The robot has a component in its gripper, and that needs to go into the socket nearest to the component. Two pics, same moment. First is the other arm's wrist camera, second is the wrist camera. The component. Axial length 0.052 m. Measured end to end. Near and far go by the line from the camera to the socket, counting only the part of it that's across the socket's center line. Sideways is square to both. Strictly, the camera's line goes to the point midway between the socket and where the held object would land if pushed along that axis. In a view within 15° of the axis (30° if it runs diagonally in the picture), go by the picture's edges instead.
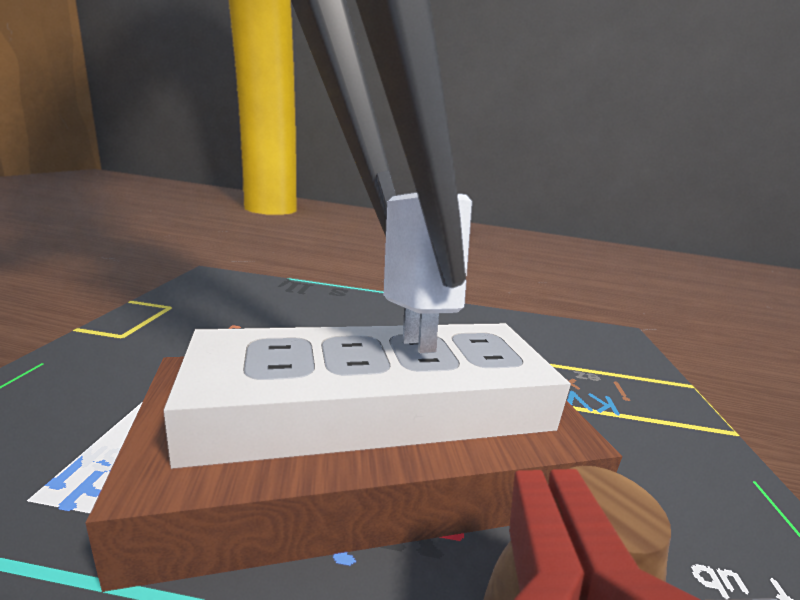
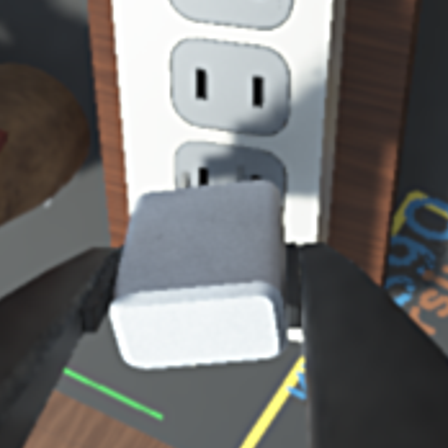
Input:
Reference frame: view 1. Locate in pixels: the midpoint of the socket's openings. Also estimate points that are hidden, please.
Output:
(423, 351)
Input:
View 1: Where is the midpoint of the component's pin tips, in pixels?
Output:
(418, 348)
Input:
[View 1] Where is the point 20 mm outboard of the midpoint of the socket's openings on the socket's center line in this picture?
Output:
(430, 300)
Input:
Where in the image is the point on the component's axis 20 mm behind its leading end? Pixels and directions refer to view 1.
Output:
(421, 291)
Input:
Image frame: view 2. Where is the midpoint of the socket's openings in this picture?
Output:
(229, 184)
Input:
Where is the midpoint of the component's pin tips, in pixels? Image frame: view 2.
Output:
(214, 179)
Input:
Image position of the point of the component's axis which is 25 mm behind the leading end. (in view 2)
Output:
(208, 244)
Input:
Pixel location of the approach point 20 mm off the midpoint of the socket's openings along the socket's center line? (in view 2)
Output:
(204, 233)
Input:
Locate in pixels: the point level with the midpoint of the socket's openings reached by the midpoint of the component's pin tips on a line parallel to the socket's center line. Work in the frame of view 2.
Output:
(218, 172)
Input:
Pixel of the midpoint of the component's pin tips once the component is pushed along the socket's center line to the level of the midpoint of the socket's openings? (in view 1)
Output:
(417, 355)
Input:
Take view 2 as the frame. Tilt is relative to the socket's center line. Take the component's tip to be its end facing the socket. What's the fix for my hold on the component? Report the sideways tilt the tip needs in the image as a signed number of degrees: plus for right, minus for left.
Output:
13°
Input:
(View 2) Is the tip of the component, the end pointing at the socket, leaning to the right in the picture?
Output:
No
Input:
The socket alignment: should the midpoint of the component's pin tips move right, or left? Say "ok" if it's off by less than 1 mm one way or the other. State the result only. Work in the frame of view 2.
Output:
right
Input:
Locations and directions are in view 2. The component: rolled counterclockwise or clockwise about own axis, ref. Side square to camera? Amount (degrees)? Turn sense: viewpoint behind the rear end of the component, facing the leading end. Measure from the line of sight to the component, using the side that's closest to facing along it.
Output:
14 degrees counterclockwise
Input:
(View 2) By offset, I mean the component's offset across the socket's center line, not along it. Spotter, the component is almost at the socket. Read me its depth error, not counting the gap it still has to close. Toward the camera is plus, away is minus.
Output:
+2 mm
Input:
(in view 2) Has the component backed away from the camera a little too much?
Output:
No
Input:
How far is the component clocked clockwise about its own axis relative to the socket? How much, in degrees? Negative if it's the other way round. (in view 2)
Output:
-8
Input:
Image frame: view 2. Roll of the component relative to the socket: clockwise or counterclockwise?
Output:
counterclockwise
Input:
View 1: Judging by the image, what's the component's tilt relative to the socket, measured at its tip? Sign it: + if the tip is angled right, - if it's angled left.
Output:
4°
